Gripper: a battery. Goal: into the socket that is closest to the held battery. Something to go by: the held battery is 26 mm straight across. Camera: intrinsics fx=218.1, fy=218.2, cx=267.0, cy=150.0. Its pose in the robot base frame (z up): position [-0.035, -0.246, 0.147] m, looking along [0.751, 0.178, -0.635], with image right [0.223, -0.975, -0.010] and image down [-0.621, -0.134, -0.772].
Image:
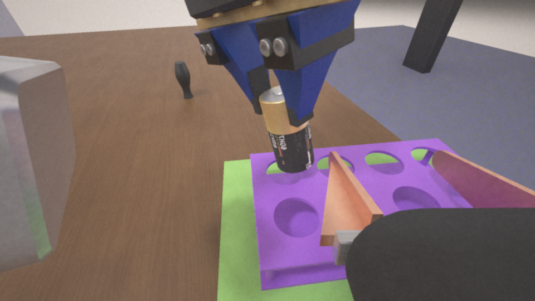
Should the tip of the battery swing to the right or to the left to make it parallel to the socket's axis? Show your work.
Tip at (295, 160)
50 mm back along its center line: (281, 92)
If it were straight, that would be at (302, 93)
The difference has a component of 21.1 px to the left
At about 1.81 px/mm, that's 21.1 / 1.81 = 11.7 mm
Its back end leans asin(11.7 / 50) = 14° that way, so its tip points to the right
=> left

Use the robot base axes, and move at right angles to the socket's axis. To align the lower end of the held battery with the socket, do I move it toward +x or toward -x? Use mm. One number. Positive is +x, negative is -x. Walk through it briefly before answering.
Move to the right ≈ -6.7 mm, along [0.09, -1.00, 0.00]
Move further from the camera ≈ -3.2 mm, along [1.00, 0.09, 0.00]
x: -6.7 × 0.09 + -3.2 × 1.0 = -3.8 mm
=> -3.8

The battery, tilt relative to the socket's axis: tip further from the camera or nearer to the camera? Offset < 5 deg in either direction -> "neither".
neither

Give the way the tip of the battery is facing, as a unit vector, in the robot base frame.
[-0.03, -0.24, -0.97]

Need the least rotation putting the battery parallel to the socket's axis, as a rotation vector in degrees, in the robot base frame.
[14, -2, 0]

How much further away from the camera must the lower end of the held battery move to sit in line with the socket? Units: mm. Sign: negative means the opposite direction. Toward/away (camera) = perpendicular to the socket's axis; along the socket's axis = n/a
-3.2
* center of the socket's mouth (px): (285, 170)
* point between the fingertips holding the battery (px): (282, 115)
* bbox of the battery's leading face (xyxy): [277, 149, 314, 173]
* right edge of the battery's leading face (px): (314, 159)
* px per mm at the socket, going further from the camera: 1.0
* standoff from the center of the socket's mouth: 7.3 mm
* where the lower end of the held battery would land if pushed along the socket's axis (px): (294, 168)
